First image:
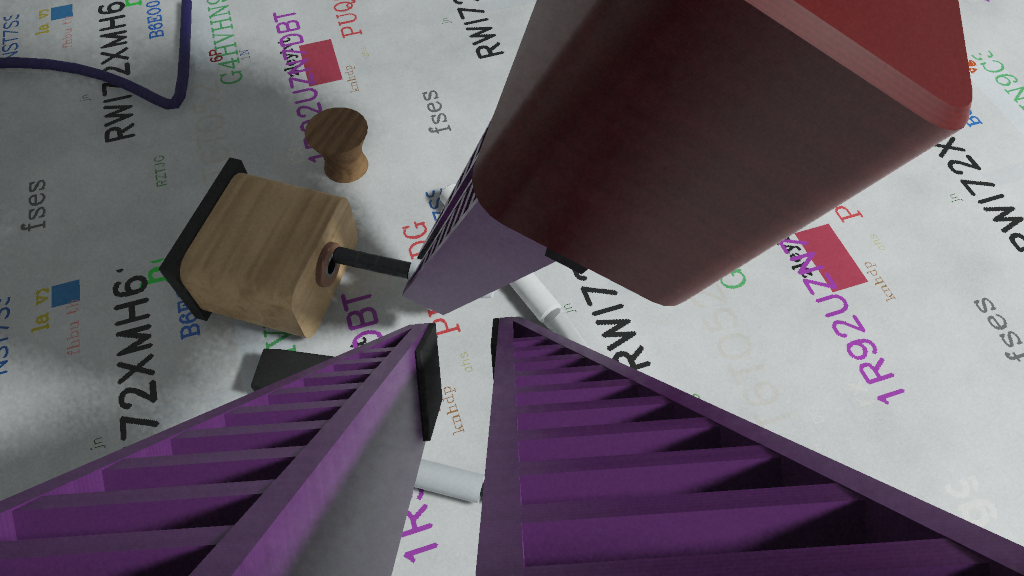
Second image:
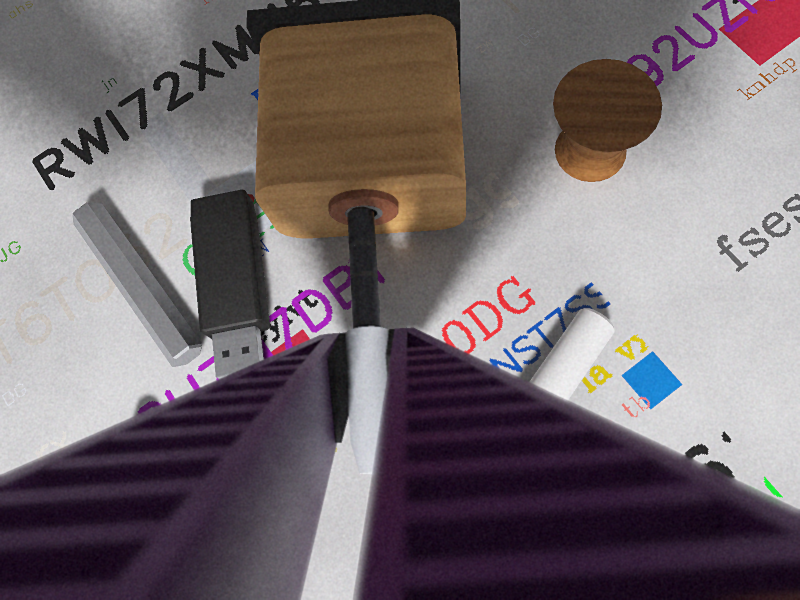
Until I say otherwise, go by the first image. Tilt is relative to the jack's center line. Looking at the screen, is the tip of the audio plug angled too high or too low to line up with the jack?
Too low
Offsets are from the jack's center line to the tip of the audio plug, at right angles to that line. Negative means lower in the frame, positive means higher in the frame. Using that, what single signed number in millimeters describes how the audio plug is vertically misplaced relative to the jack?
+4.5 mm
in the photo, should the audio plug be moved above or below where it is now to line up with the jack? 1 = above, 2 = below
2
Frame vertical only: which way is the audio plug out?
Toward the top
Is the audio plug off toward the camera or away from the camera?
toward the camera
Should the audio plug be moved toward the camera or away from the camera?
away from the camera
